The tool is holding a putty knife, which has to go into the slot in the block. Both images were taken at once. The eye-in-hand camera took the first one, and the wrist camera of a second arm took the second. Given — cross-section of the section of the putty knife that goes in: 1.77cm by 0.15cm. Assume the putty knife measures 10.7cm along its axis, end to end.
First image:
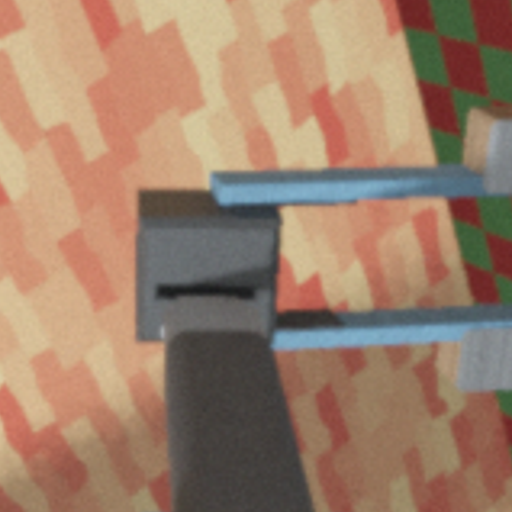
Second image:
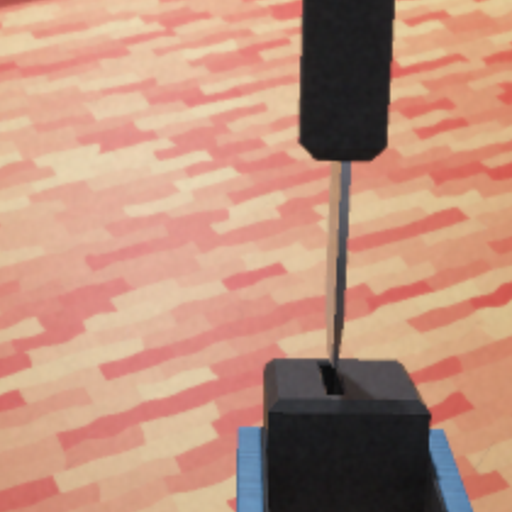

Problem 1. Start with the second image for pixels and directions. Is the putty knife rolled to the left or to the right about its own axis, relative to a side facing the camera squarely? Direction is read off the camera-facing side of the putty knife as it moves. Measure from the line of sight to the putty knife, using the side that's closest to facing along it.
right

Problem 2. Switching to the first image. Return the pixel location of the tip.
(208, 298)

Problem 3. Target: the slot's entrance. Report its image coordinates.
(207, 293)

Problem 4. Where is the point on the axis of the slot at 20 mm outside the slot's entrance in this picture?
(213, 330)

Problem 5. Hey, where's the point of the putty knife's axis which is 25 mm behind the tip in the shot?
(215, 346)

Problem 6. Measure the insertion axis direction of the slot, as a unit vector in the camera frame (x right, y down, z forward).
[-0.01, -0.47, 0.88]

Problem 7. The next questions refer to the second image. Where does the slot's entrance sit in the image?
(331, 377)

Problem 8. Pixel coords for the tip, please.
(332, 359)

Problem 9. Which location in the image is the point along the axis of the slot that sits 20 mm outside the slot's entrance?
(336, 254)

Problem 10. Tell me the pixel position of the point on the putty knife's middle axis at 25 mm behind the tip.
(338, 202)

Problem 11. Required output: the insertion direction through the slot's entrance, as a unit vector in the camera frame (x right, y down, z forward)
[-0.02, 0.94, 0.34]

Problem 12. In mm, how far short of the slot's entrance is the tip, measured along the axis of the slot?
3.0 mm

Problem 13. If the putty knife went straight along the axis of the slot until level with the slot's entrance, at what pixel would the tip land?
(331, 377)

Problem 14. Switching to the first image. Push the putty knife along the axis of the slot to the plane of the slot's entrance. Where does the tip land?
(207, 293)

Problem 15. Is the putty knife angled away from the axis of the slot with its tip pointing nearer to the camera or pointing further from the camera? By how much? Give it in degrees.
0°
